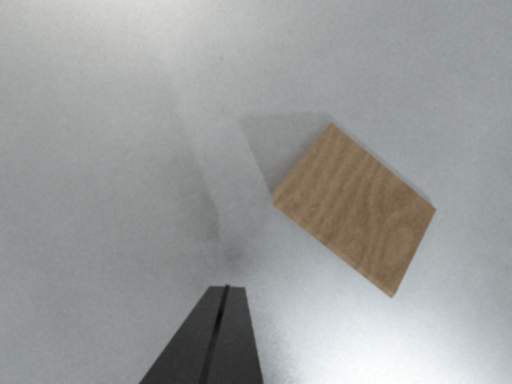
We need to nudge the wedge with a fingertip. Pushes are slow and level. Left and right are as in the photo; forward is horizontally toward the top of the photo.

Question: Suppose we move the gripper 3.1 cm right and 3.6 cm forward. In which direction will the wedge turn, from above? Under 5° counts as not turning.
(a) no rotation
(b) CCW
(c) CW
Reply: c

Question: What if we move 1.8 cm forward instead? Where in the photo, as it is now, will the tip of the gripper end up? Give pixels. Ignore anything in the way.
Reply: [226, 248]

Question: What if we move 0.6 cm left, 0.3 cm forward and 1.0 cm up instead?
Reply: [206, 299]
